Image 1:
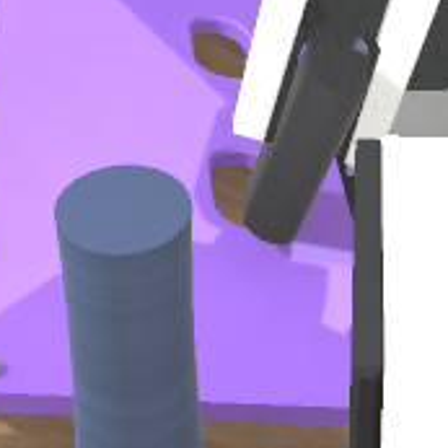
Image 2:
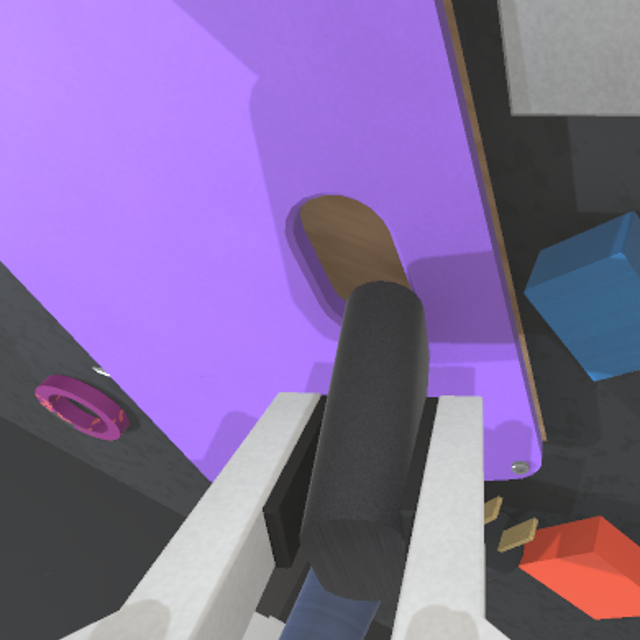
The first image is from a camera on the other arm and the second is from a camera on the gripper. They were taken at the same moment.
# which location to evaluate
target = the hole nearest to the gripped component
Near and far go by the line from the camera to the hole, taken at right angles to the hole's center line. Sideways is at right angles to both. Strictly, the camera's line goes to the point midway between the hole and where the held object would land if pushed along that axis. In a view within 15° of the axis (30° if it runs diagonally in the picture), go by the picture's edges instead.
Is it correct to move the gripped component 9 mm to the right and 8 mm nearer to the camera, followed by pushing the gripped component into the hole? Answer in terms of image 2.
Not yet. That move goes the wrong way. Tilt the gripped component's tail end 5 degrees to the left, pivoting on its tip. Twist it 11 degrees anticlockwise, as seen from its tail end. Shift the gripped component 9 mm to the left and 8 mm nearer to the camera. Then push it straight in.
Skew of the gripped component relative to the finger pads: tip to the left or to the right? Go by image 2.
Left
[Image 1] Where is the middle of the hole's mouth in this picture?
(248, 186)
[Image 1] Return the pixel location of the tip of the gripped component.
(272, 205)
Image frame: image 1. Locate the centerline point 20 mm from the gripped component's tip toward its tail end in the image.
(302, 140)
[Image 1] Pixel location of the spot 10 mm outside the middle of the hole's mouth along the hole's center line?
(258, 153)
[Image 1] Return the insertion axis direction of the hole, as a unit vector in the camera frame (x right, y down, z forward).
[-0.28, 0.80, 0.53]
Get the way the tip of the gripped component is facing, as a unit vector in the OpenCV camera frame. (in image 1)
[-0.36, 0.76, 0.54]
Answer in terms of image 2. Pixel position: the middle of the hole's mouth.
(355, 272)
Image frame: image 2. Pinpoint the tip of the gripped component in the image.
(389, 335)
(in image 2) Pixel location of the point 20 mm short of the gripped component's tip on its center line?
(378, 425)
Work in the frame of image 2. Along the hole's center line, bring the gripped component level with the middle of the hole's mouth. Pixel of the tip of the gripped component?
(394, 319)
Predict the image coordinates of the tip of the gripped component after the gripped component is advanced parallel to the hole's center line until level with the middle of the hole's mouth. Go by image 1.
(268, 219)
